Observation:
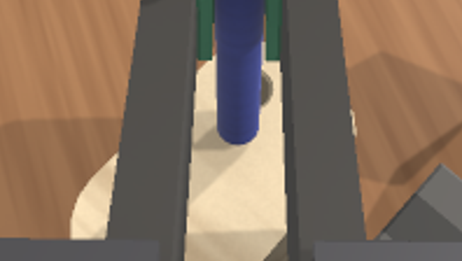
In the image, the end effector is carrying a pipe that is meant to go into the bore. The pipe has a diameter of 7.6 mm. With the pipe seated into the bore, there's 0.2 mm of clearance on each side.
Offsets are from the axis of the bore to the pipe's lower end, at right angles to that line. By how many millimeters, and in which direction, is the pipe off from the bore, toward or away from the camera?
8 mm toward the camera

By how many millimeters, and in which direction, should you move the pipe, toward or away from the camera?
8 mm away from the camera

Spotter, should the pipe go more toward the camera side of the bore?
No

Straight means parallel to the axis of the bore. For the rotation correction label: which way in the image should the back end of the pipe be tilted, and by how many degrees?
Left, 2.6°

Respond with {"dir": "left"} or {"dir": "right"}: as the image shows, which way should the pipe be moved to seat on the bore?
{"dir": "right"}

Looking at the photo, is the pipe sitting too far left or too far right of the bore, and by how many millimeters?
Too far left, 2 mm

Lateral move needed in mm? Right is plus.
2 mm

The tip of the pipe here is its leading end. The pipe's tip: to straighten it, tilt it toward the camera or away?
Away, by 4.9°.

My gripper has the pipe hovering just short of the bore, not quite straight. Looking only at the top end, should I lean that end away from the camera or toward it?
Toward the camera.

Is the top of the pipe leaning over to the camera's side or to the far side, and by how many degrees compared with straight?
To the far side, 4.9 degrees.
